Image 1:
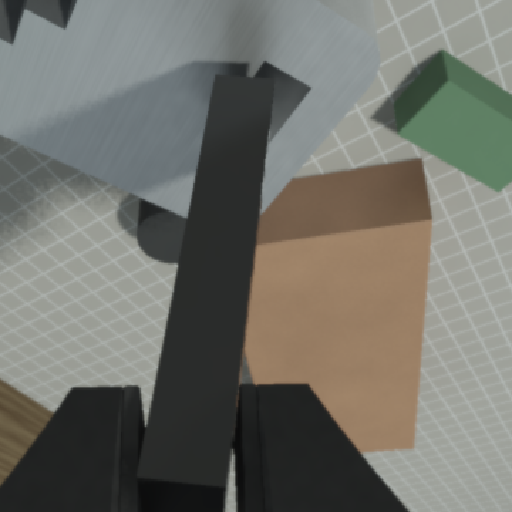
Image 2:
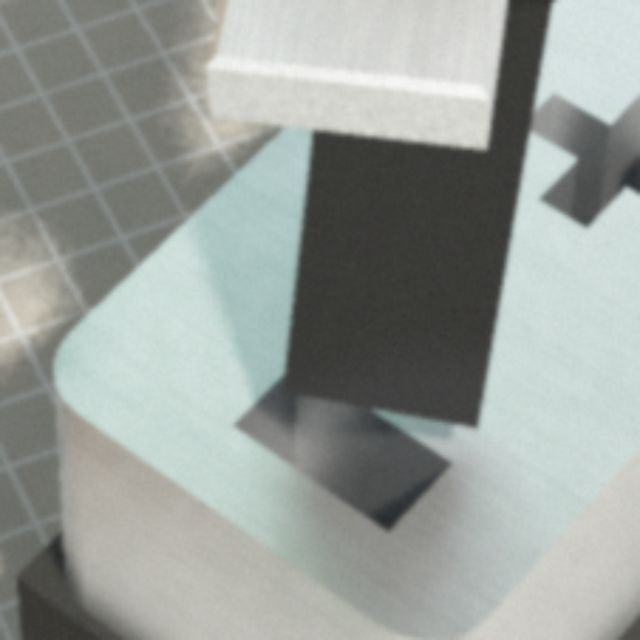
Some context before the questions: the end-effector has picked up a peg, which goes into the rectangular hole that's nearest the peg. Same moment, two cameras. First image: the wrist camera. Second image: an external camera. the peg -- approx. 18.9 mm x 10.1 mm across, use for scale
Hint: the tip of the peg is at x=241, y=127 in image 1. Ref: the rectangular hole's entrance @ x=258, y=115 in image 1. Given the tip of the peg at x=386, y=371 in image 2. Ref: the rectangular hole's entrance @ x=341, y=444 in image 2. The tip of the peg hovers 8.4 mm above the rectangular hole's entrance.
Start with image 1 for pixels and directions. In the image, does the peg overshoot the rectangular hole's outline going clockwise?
No.
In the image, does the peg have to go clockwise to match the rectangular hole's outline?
Yes.
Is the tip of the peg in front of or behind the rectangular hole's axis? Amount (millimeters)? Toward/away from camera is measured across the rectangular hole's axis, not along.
In front, 3.9 mm
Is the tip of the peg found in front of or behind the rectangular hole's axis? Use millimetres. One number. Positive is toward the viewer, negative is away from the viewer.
+3.9
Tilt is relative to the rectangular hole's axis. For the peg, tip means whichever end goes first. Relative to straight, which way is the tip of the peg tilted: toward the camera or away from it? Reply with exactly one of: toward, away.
away
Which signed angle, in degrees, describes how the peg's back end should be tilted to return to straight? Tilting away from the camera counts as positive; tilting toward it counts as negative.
+3°
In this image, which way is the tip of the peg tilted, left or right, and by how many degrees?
Right, 5 degrees
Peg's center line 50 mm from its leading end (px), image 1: x=209, y=341
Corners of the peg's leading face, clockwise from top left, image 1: x=215, y=74, x=275, y=78, x=265, y=175, x=212, y=170
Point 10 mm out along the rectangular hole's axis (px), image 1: x=259, y=151
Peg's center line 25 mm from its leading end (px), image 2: x=412, y=191
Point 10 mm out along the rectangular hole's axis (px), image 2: x=344, y=383
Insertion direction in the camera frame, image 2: [0.08, 0.73, 0.68]
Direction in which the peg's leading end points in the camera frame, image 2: [0.00, 0.78, 0.63]
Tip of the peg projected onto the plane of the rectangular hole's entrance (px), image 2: x=383, y=422
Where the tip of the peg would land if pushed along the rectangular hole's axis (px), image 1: x=242, y=97
